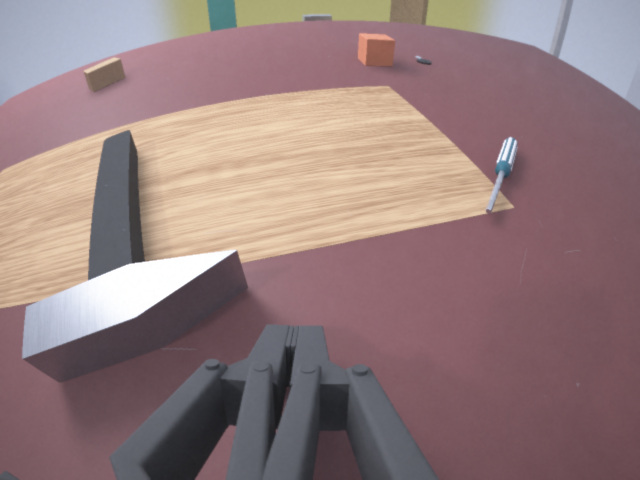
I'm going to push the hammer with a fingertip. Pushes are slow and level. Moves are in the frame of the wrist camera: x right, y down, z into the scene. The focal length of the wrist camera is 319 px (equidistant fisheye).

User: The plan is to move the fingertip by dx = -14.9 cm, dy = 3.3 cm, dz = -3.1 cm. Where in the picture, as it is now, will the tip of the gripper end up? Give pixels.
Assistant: [10, 388]

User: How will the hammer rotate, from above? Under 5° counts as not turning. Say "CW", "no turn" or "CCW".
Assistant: no turn
